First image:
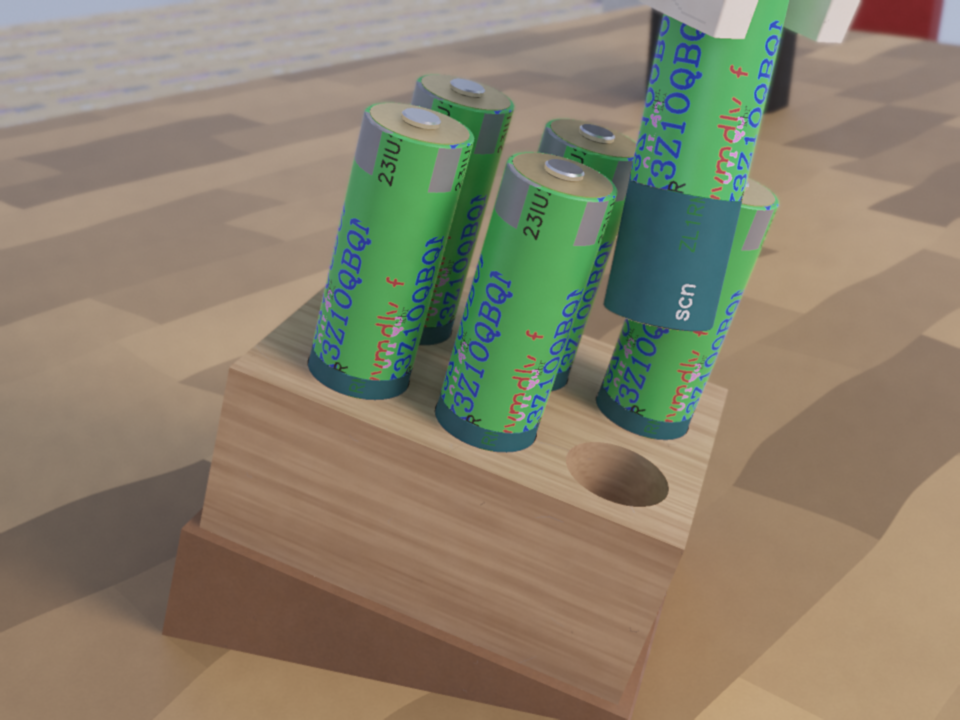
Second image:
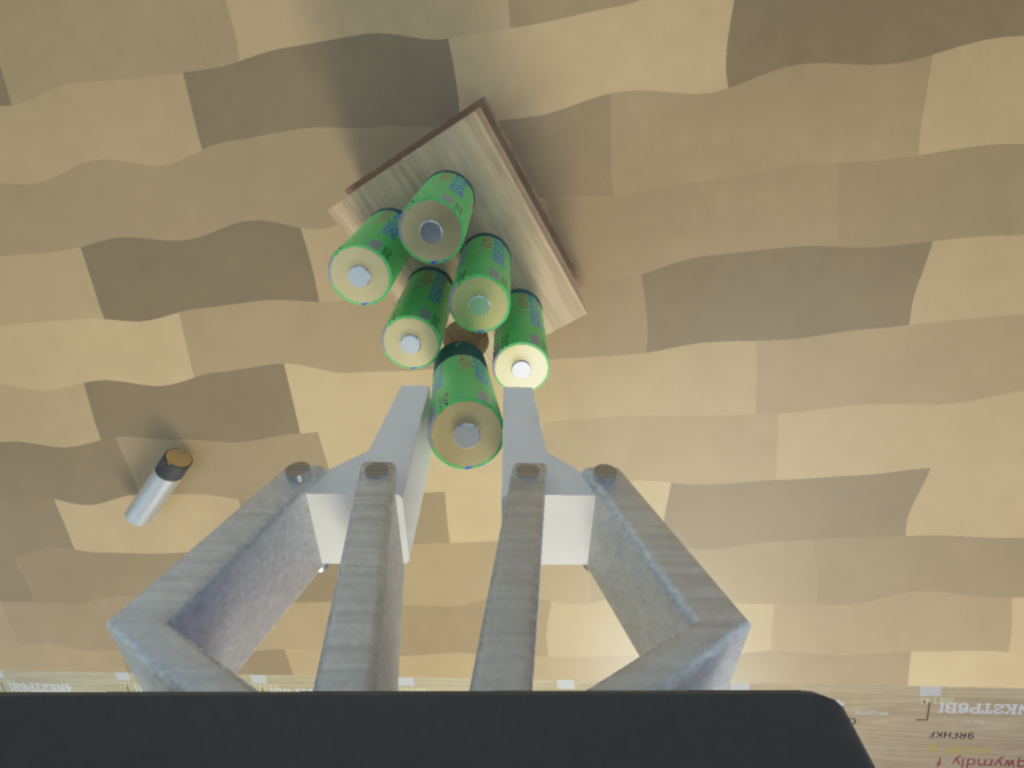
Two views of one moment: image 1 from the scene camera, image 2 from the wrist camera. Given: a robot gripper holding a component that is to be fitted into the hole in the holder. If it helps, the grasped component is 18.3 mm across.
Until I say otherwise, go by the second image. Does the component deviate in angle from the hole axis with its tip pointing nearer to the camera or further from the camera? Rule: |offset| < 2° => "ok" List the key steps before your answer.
Tip at (460, 366)
50 mm back along its center line: (464, 413)
If it were straight, that would be at (445, 452)
The difference has a component of 38.1 px nearer to the camera
At about 3.07 px/mm, that's 38.1 / 3.07 = 12.4 mm
Its back end leans asin(12.4 / 50) = 14° that way, so its tip points further from the camera
Answer: Further
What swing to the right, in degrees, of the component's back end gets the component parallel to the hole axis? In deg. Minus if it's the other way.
-4
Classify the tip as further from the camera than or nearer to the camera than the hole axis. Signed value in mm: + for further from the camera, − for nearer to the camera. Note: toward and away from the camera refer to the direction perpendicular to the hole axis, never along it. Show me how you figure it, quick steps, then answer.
The second image: tip at (460, 366), hole at (465, 340)
The first image: tip at (657, 317), hole at (617, 473)
Let g be the gap along the axis, d the offset away from the second image's camera, and s the offset to the right in the second image
s ≈ -0.5 mm
In the second image it looks 9.3 mm out along the axis: 0.43 g + 0.9 d = 9.3
In the first image it looks 26.3 mm out along the axis: 0.86 g - 0.34 d + 0.38 s = 26.3
Solving: g = 29.3 mm, d = -3.7 mm
Answer: -3.7
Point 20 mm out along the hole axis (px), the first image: (654, 376)
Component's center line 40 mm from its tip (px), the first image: (711, 71)
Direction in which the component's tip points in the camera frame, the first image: [-0.18, 0.95, 0.25]
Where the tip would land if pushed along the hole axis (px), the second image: (466, 332)
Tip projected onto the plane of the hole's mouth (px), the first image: (603, 461)
